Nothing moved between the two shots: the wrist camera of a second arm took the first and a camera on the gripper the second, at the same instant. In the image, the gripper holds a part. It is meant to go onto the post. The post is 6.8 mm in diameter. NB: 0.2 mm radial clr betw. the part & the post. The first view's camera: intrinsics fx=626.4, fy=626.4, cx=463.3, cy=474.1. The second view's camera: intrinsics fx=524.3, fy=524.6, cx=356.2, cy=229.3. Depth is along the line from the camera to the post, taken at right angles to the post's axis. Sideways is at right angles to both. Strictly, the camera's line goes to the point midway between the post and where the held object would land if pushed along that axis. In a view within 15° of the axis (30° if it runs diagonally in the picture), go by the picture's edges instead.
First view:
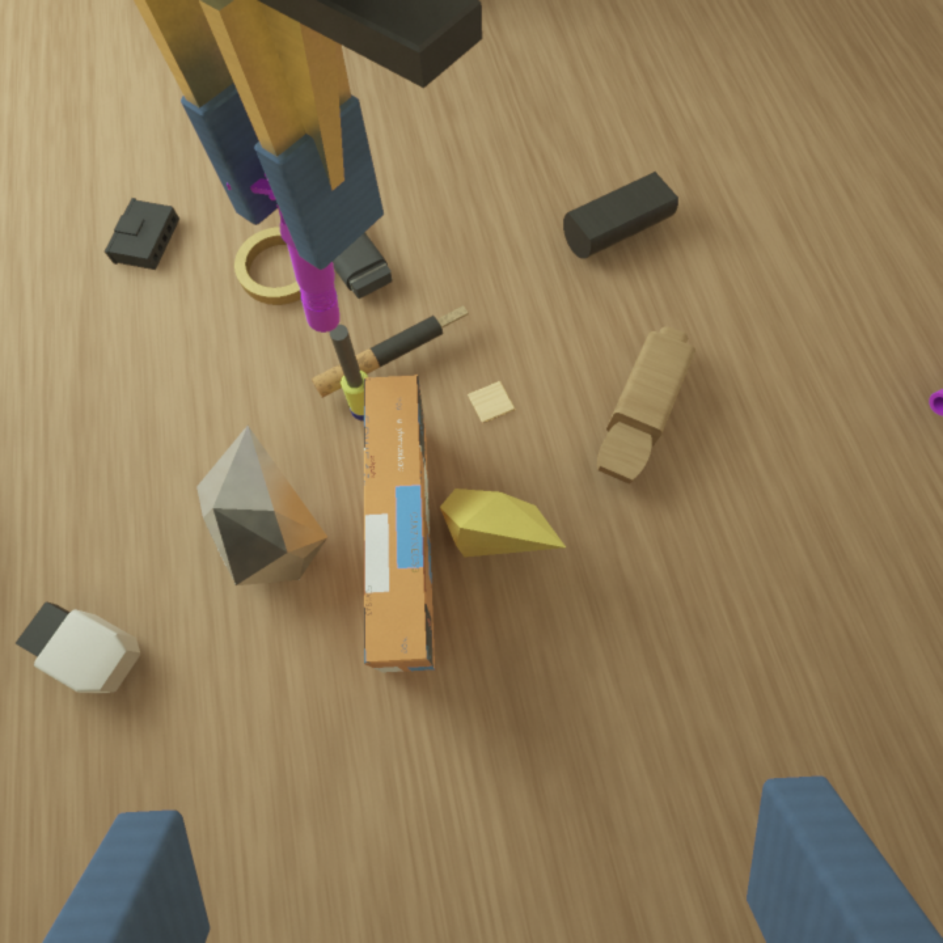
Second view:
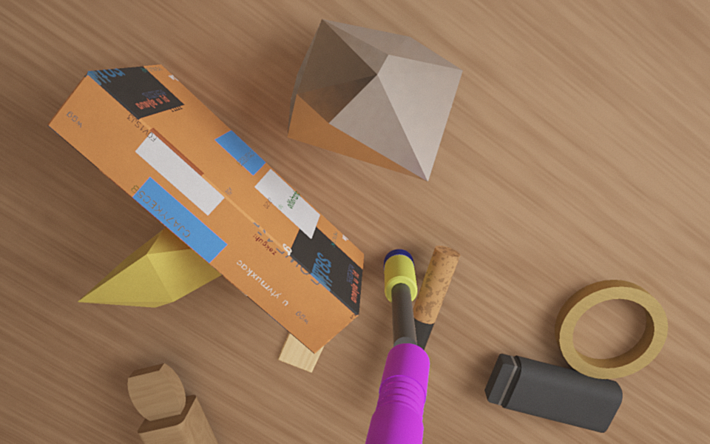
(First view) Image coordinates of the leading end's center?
(323, 318)
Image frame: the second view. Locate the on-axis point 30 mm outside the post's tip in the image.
(410, 417)
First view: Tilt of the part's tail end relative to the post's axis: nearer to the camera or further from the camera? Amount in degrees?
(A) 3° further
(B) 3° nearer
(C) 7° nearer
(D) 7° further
C
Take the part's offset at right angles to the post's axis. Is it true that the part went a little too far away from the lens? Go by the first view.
No
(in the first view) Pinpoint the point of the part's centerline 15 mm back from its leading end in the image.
(318, 294)
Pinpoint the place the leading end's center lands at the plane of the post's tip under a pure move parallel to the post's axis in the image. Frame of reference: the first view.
(330, 338)
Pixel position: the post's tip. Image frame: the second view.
(405, 347)
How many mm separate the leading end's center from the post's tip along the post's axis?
12.7 mm
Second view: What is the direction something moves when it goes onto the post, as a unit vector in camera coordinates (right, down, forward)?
[0.04, -0.33, 0.94]
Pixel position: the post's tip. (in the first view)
(338, 332)
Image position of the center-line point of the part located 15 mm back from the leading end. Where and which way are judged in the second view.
(401, 397)
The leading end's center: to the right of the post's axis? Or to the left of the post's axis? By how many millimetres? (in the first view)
3.4 mm left
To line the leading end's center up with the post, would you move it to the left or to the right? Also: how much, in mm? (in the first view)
3.4 mm right
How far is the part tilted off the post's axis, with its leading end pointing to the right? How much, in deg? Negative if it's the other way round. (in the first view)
-4
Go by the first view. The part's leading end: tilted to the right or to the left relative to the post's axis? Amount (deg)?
4° left
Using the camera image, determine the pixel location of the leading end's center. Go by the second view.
(408, 361)
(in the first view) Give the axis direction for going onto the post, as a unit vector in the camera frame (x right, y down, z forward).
[0.00, 0.35, 0.94]
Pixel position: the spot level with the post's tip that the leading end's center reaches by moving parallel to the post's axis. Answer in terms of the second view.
(405, 335)
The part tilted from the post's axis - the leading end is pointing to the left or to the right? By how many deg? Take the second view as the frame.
8° right
